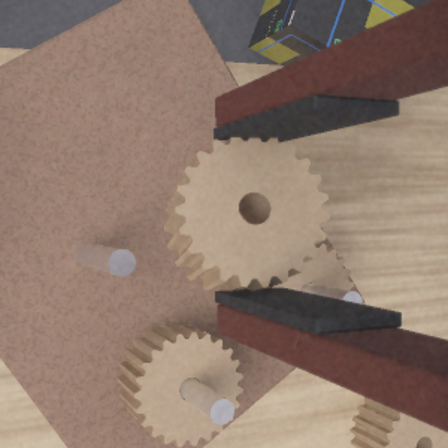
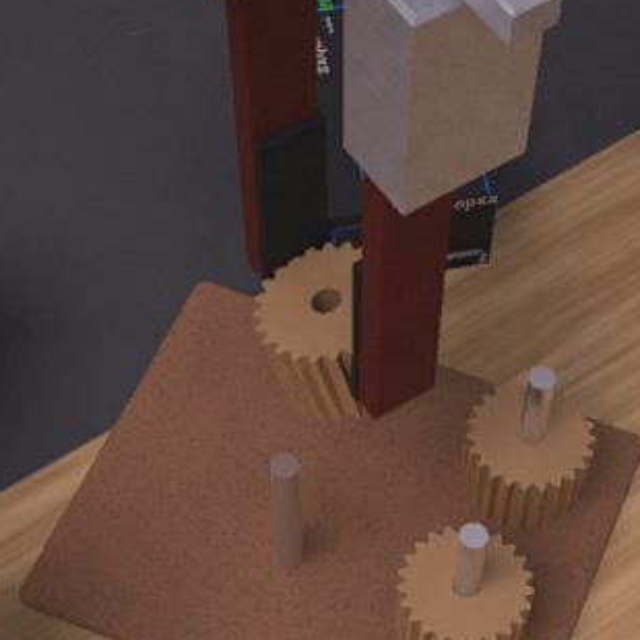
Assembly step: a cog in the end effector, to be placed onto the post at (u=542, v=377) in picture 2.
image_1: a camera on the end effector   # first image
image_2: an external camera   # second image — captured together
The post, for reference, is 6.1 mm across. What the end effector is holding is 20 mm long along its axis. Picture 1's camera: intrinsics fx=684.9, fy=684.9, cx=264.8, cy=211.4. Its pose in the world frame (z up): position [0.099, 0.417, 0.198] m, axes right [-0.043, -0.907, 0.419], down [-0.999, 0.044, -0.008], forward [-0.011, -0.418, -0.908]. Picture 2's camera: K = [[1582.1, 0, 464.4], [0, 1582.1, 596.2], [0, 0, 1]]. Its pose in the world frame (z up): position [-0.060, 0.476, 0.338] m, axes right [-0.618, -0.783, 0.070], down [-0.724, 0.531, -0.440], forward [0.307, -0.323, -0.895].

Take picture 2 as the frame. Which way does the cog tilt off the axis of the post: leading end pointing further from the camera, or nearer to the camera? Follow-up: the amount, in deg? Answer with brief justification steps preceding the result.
Leading end at (350, 361)
20 mm back along its center line: (326, 301)
If it were straight, that would be at (350, 304)
The difference has a component of 2.4 px further from the camera
At about 4.07 px/mm, that's 2.4 / 4.07 = 0.6 mm
Its tail end leans asin(0.6 / 20) = 2° that way, so its leading end points nearer to the camera
Final answer: Nearer, 2°

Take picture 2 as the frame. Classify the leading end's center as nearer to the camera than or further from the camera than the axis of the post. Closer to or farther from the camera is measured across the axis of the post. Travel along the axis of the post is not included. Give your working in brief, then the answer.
Picture 2: leading end at (350, 361), post at (542, 377)
Picture 1: leading end at (233, 226), post at (352, 303)
Let g be the gap along the axis, d the offset away from picture 2's camera, and s the offset to the right in picture 2
s ≈ -41.8 mm
In picture 2 it looks -4.5 mm out along the axis: 0.57 g + 0.82 d + 0.09 s = -4.5
In picture 1 it looks -11.0 mm across the axis (down is positive): -0.89 d + 0.46 s = -11.0
Solving: g = 12.0 mm, d = -9.2 mm
Final answer: Nearer

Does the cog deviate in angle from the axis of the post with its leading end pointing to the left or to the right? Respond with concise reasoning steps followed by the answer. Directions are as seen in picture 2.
Leading end at (350, 361)
20 mm back along its center line: (326, 301)
If it were straight, that would be at (350, 304)
The difference has a component of 25.3 px to the left
At about 4.99 px/mm, that's 25.3 / 4.99 = 5.1 mm
Its tail end leans asin(5.1 / 20) = 15° that way, so its leading end points to the right
Final answer: Right
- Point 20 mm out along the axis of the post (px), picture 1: (398, 312)
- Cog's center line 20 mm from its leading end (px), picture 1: (254, 208)
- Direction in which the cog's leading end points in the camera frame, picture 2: [0.18, 0.48, 0.86]
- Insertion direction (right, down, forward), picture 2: [-0.07, 0.44, 0.90]
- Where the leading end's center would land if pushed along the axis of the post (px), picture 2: (350, 391)
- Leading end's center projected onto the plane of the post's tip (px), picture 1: (215, 225)
